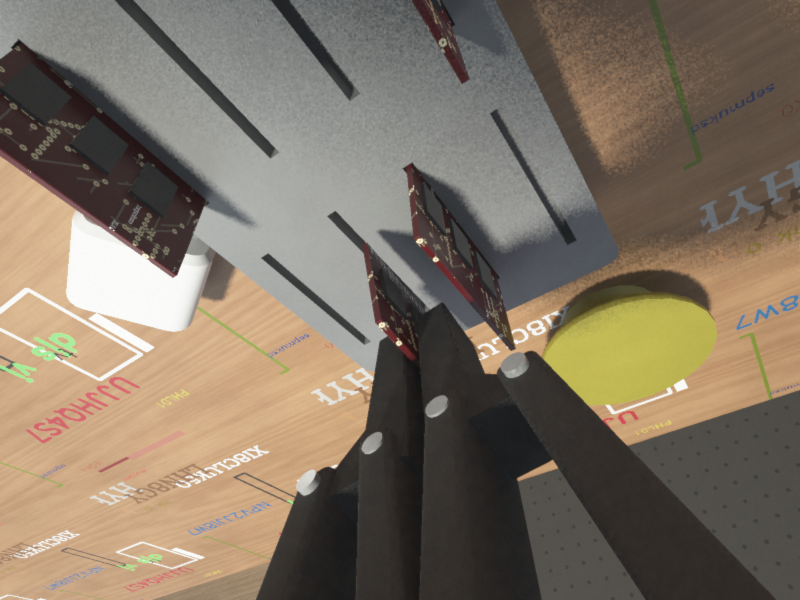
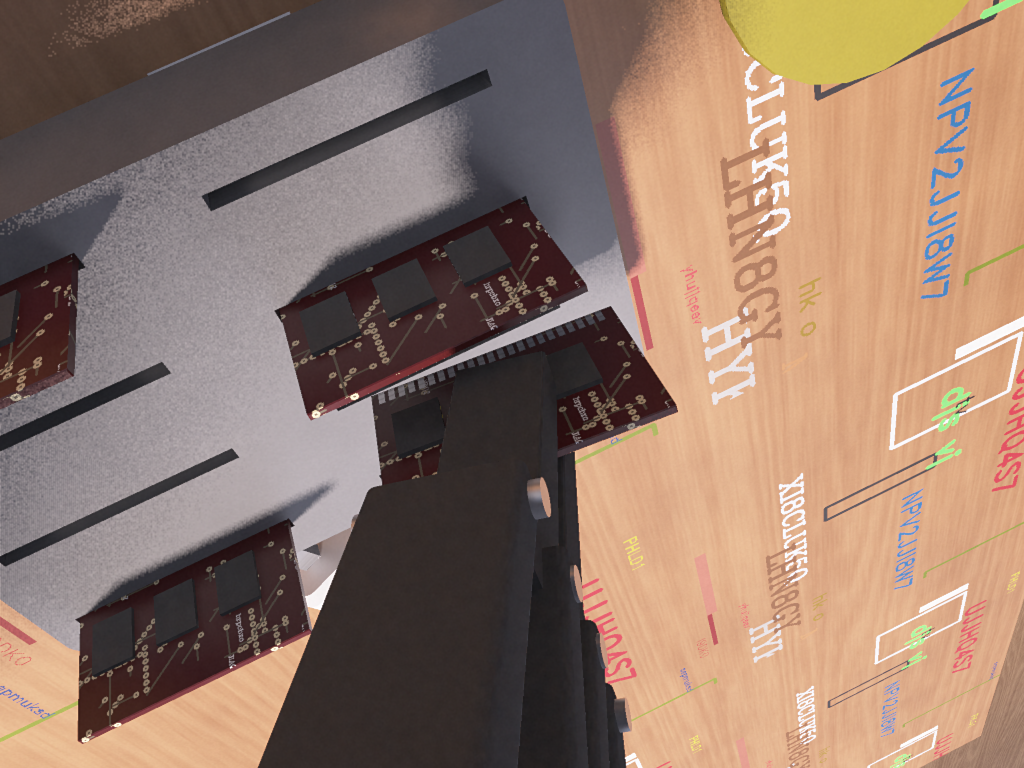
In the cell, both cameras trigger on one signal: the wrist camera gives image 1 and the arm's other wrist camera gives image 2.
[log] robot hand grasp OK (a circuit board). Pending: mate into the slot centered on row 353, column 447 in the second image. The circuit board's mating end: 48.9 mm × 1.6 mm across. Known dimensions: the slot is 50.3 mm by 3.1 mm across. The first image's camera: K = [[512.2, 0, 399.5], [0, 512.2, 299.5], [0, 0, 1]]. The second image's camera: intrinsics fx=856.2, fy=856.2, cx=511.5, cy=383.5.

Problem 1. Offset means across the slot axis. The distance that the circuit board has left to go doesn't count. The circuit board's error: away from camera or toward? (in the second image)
Toward the camera.
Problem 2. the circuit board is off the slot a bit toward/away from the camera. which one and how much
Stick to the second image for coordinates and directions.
toward, 4 mm
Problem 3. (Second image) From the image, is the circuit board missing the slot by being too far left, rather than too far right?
No
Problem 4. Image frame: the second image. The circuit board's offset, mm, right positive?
8 mm
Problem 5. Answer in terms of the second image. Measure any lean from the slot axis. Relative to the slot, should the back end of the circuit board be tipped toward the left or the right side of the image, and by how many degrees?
Toward the right side, 5 degrees
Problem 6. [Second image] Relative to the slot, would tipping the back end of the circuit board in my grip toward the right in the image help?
Yes
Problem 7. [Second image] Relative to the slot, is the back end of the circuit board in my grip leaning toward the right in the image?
No
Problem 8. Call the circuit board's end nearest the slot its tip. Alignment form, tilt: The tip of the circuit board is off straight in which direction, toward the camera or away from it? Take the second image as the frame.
The tip is off straight by 11° away from the camera.
